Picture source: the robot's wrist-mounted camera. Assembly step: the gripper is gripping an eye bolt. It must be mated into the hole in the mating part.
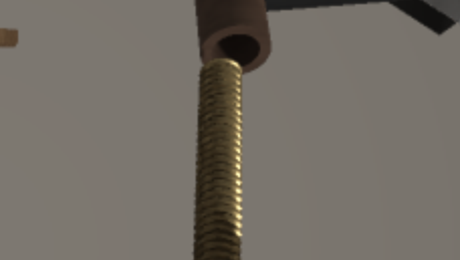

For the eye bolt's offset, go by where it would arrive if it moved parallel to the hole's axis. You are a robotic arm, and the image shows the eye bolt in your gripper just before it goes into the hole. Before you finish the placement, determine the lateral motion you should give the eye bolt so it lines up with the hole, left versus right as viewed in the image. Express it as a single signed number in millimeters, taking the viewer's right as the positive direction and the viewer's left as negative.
+1.9 mm
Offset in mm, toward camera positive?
0.8 mm
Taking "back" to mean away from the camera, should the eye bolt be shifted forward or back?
back
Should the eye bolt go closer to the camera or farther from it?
Farther
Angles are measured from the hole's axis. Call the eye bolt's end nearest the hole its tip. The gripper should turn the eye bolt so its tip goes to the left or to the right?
So the tip goes to the left.
